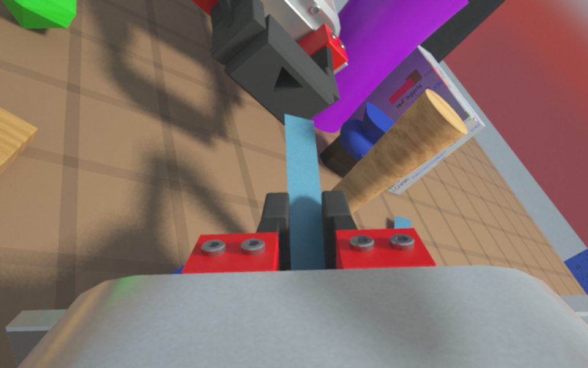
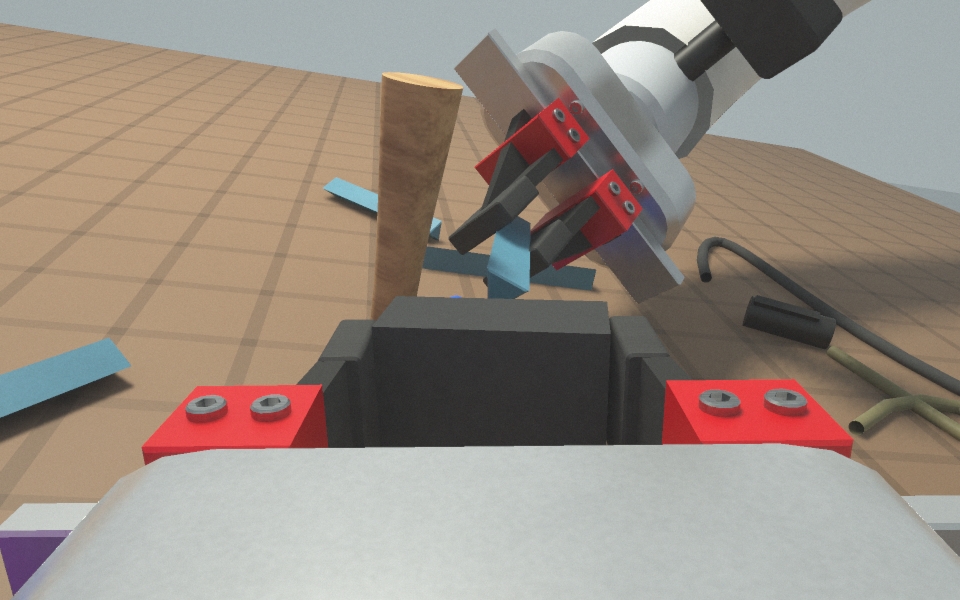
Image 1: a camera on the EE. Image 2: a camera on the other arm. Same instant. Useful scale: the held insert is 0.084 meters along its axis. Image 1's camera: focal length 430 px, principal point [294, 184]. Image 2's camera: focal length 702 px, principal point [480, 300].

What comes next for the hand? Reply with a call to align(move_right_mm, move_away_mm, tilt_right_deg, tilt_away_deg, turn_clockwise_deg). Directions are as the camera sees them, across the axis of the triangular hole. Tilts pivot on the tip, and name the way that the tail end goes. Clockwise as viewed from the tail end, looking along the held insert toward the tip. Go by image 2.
align(4.3, 0.2, 3, -2, 30)
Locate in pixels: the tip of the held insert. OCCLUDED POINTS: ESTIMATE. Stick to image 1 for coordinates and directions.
[296, 123]
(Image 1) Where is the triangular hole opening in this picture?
[285, 82]
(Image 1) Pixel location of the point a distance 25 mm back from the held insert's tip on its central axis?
[299, 172]
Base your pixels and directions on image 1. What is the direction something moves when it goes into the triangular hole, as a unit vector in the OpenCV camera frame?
[-0.01, -0.72, 0.69]
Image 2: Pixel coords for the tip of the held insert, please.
[501, 291]
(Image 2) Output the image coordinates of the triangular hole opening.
[508, 335]
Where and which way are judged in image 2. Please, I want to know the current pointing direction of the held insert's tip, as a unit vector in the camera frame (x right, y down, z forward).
[-0.07, 0.30, -0.95]
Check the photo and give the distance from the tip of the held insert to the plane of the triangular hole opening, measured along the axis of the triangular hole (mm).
24.4
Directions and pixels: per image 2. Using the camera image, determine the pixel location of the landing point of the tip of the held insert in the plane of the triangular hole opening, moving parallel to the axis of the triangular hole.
[488, 327]
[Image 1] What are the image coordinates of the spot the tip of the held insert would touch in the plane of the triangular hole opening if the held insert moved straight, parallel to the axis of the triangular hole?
[295, 86]
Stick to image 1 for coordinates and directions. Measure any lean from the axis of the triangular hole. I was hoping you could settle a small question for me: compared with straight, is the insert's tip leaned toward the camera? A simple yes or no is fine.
Yes
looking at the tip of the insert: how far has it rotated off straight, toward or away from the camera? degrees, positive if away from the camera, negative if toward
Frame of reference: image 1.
-4°
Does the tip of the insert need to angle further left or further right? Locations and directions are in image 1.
Further right
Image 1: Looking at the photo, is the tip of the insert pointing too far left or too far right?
It's pointing too far left.
